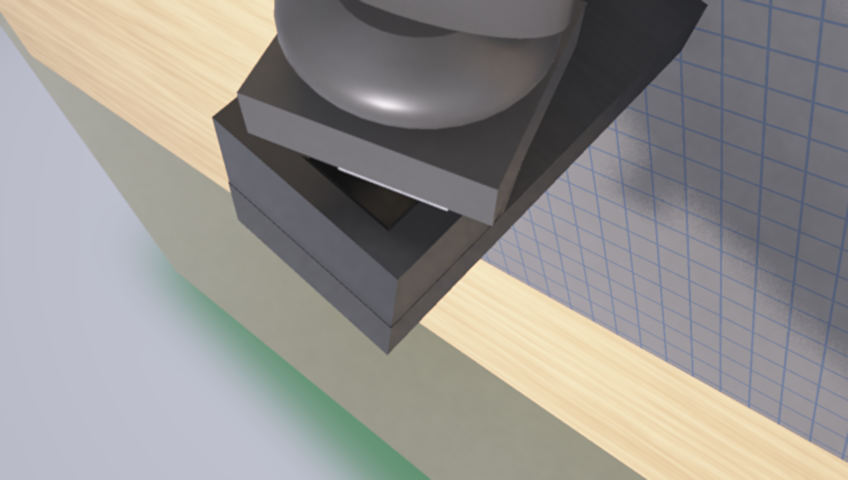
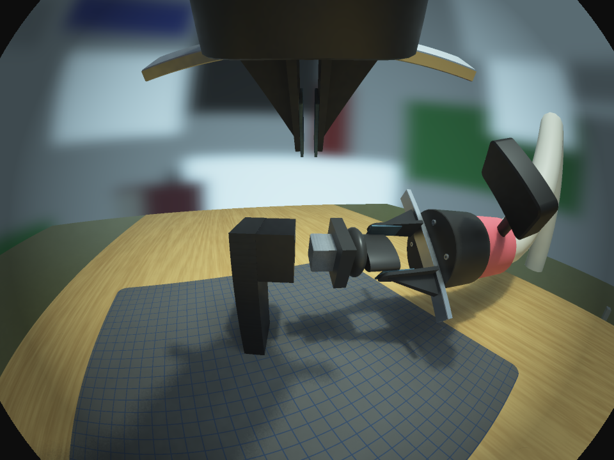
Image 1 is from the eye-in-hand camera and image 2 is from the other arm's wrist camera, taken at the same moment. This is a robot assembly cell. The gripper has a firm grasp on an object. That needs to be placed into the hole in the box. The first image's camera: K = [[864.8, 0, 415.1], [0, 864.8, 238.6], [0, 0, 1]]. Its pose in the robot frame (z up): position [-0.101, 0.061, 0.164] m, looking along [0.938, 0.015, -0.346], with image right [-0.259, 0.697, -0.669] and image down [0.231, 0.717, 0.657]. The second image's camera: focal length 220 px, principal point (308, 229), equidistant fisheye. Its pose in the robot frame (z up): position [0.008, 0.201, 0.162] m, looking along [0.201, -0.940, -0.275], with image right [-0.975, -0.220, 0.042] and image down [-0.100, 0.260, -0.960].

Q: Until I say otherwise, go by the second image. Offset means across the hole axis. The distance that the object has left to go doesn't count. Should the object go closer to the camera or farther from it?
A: Farther
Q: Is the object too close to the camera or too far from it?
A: Too close
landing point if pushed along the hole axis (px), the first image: (412, 179)
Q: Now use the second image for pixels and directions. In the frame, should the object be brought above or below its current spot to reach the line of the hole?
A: Above
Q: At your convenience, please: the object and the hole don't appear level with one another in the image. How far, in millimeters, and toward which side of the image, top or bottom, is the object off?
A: Toward the bottom, 2.4 mm
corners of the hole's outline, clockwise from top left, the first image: (308, 155), (382, 90), (461, 154), (388, 224)
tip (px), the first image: (416, 147)
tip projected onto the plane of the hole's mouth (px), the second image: (294, 252)
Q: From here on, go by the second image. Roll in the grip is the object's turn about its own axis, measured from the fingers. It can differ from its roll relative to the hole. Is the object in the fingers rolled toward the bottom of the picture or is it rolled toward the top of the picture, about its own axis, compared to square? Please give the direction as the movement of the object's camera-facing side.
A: up
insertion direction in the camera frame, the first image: [-0.07, 0.41, 0.91]
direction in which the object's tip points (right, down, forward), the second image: [-0.99, -0.01, -0.15]
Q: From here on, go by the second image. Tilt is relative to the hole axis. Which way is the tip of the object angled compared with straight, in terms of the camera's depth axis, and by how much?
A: Toward the camera, 6°
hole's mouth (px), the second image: (294, 249)
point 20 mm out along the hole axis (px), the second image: (320, 249)
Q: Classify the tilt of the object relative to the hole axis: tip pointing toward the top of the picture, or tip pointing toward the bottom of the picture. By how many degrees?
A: 2° down
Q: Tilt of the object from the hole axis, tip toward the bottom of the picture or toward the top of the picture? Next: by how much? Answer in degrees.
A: 2° down
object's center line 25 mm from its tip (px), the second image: (342, 252)
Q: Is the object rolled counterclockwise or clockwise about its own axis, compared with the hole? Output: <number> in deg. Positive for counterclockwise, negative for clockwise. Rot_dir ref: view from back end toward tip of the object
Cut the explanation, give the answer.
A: 18
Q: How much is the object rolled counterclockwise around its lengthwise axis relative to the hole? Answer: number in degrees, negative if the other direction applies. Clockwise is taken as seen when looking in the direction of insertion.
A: 18
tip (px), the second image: (310, 252)
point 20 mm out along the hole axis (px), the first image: (390, 96)
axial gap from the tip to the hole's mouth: 11.9 mm
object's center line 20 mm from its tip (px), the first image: (417, 74)
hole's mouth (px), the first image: (385, 155)
